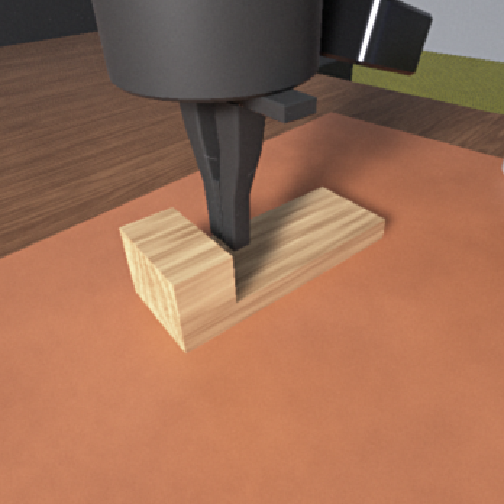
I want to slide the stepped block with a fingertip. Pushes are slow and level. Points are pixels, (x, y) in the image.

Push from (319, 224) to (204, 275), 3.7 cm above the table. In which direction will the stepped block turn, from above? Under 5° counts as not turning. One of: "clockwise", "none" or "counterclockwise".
clockwise

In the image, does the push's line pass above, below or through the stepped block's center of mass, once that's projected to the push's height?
Below it

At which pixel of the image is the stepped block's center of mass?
(244, 256)
